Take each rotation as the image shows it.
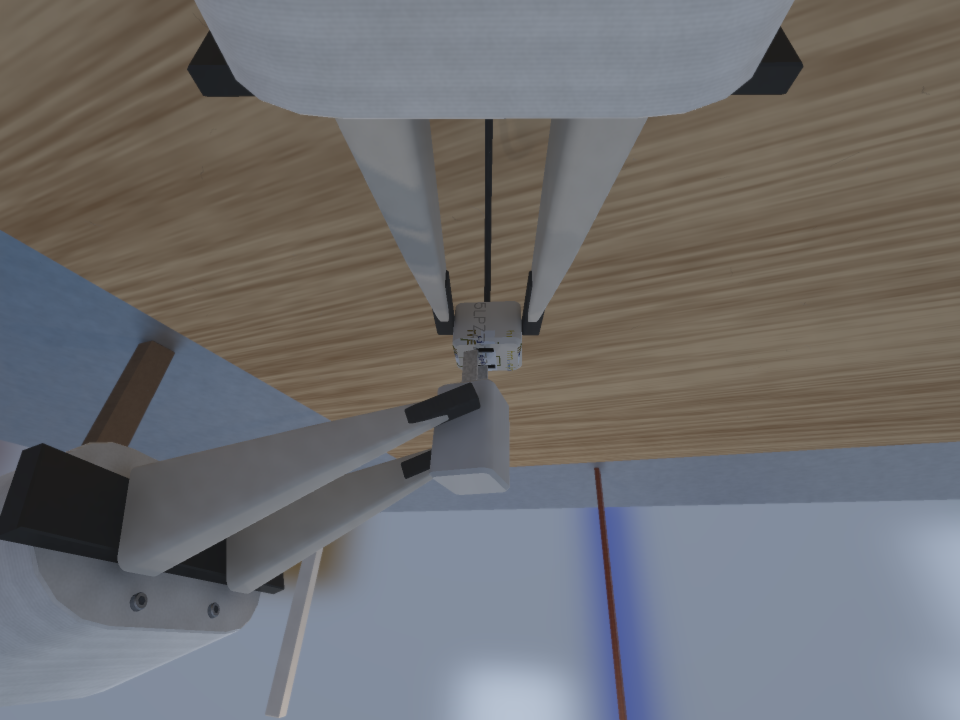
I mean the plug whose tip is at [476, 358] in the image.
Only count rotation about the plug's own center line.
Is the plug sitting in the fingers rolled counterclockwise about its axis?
yes
